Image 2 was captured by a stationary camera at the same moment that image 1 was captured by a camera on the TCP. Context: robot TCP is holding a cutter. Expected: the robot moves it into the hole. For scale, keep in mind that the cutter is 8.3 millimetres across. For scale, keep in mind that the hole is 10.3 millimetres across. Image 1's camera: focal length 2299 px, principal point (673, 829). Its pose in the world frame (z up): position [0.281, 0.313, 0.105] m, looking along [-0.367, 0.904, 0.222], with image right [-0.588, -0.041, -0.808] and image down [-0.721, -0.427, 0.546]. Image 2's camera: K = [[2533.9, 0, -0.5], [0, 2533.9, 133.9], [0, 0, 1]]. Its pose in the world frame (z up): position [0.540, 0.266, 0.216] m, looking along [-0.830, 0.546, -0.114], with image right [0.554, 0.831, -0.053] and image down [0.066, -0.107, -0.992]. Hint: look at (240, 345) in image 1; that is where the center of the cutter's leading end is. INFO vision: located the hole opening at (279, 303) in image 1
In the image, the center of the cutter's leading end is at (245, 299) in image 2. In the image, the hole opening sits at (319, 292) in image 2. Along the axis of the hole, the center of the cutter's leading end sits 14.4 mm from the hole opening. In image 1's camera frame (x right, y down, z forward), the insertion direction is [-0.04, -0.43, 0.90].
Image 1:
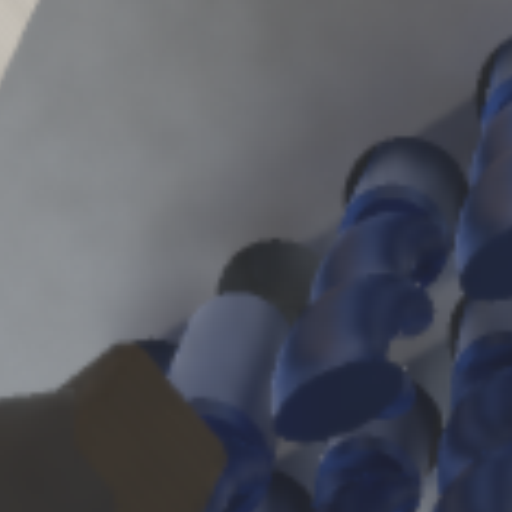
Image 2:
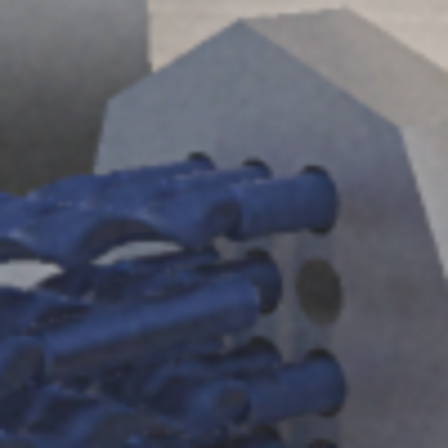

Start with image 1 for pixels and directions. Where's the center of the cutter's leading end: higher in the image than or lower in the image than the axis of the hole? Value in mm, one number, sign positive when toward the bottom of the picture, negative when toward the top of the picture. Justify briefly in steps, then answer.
Leading end at (240, 345), hole at (279, 303)
Gap along the axis ≈ 14.4 mm
Pushed straight in, it lands at (263, 303)
Its miss has a component of 0.5 px toward the bottom of the picture
Scale that way ≈ 12.34 px/mm
Offset = 0.5 / 12.34 = 0.0 mm
Answer: 0.0

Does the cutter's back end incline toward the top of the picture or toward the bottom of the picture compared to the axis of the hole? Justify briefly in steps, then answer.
Leading end at (240, 345)
20 mm back along its center line: (222, 405)
If it were straight, that would be at (202, 415)
The difference has a component of 9.6 px toward the top of the picture
At about 14.5 px/mm, that's 9.6 / 14.5 = 0.7 mm
Its back end leans asin(0.7 / 20) = 2° that way, so its leading end points toward the bottom of the picture
Answer: up
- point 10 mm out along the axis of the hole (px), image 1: (264, 331)
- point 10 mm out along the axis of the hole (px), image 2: (266, 301)
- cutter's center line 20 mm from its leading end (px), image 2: (131, 330)
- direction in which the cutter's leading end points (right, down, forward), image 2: [0.83, -0.18, 0.52]
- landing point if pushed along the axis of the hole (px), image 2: (322, 285)

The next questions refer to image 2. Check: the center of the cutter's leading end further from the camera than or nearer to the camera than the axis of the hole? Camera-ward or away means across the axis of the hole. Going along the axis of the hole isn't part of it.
nearer

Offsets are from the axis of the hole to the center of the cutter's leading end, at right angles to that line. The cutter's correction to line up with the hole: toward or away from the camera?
Away
